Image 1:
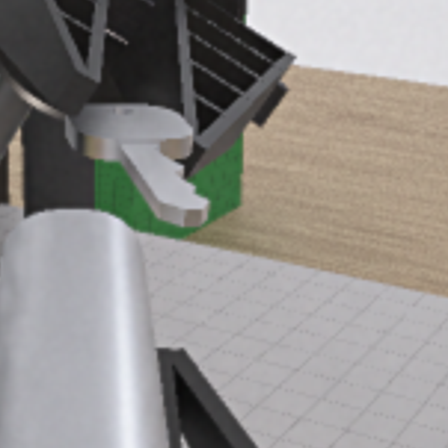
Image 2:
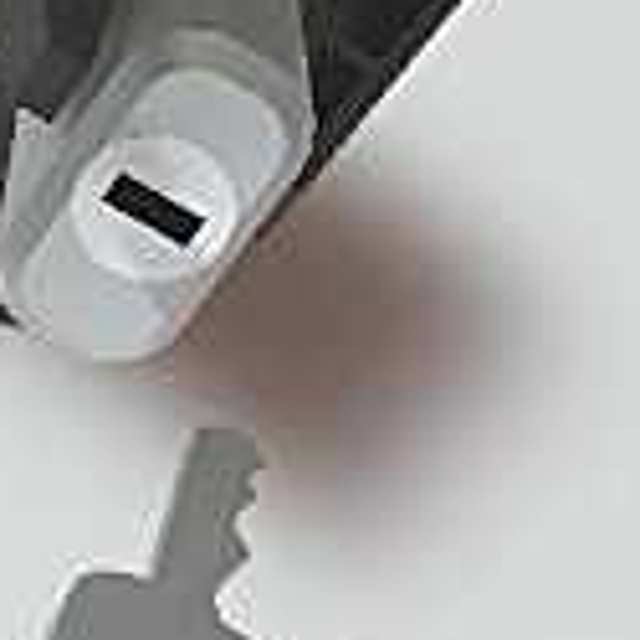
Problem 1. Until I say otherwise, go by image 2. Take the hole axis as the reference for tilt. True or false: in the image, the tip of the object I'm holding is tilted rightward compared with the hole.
True
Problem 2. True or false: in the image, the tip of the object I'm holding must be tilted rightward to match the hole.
False
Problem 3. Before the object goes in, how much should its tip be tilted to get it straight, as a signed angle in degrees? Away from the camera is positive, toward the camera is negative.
-6°
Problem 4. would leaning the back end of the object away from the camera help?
yes
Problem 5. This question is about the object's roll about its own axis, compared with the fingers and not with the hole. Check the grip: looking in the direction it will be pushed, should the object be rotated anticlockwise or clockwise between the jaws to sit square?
It should be rotated anticlockwise between the jaws.
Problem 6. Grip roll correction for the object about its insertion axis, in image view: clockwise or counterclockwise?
counterclockwise
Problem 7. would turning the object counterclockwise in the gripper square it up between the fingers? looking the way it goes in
yes
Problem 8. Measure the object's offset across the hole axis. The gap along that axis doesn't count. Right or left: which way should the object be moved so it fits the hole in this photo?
left
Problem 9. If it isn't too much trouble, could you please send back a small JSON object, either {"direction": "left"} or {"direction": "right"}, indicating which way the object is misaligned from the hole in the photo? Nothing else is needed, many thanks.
{"direction": "right"}
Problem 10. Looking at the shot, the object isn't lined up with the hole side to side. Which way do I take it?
Left
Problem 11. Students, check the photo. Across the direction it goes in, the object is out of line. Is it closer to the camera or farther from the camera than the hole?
Farther
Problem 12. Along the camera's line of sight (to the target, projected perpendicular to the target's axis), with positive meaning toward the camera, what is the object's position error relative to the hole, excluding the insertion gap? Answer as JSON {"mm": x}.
{"mm": -18.6}
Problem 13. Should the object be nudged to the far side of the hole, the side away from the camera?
No
